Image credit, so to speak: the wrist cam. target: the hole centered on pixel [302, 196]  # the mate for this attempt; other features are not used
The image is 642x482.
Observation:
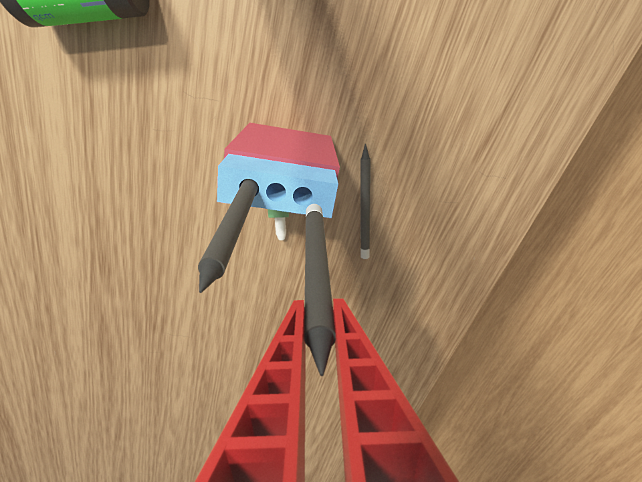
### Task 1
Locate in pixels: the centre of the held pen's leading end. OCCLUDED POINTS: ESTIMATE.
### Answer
[314, 211]

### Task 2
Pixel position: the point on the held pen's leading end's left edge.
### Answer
[307, 211]

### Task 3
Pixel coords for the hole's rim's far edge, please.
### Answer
[302, 205]

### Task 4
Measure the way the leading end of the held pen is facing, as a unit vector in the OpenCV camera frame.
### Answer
[-0.02, -0.43, 0.90]

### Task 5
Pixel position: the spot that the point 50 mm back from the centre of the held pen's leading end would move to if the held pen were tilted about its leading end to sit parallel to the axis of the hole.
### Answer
[315, 251]

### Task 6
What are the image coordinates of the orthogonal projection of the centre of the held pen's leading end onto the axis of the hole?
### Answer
[302, 201]

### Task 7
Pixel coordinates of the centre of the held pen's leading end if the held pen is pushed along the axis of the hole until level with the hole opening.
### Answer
[313, 205]

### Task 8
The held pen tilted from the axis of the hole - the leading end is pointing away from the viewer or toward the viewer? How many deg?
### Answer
Away, 2.5 degrees

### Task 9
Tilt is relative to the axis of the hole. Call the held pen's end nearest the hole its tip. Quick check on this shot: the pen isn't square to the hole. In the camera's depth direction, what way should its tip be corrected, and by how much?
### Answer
Toward the camera, 2.5°

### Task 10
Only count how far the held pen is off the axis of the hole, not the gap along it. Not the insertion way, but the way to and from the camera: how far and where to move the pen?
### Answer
6.1 mm closer to the camera

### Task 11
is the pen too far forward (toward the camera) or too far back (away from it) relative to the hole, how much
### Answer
too far back, 6.1 mm

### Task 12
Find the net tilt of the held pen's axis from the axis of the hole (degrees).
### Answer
2.6 degrees

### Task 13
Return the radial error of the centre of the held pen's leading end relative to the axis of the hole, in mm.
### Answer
9.4 mm
